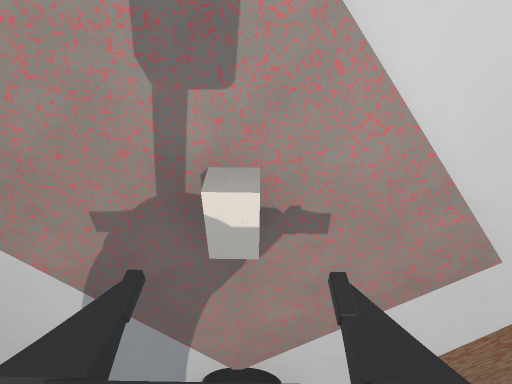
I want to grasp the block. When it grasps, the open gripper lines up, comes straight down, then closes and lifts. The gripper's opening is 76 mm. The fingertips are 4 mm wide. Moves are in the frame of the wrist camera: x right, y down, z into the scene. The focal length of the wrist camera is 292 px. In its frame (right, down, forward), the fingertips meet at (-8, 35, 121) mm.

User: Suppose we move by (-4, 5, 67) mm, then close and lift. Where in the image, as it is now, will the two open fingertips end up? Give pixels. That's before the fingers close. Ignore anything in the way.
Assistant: (178, 253) and (296, 254)

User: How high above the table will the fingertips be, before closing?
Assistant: 9 mm

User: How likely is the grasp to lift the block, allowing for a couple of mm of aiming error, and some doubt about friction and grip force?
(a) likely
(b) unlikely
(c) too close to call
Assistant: b
